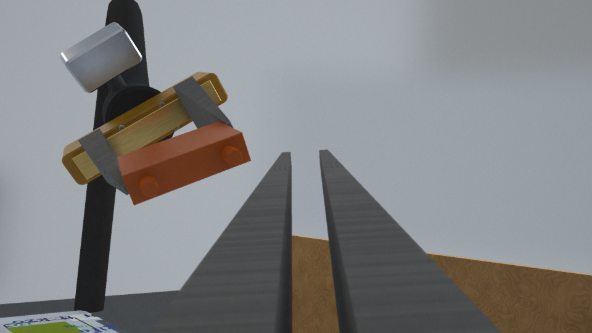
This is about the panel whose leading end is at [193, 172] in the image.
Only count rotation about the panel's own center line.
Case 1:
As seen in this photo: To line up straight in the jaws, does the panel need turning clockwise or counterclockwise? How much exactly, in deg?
Counterclockwise, 11.3 deg
